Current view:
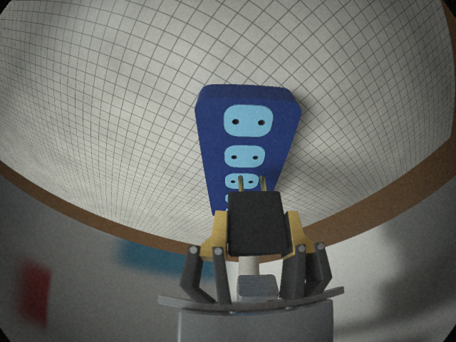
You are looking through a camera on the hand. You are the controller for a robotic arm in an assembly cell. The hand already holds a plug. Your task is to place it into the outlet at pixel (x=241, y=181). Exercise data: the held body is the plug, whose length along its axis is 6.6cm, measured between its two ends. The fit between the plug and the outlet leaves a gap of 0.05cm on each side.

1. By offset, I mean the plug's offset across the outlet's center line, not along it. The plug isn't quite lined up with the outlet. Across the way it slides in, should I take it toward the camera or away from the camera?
away
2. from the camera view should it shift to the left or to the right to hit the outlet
to the left
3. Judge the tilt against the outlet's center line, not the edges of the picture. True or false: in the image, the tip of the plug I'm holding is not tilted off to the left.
False
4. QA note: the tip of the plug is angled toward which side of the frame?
Left
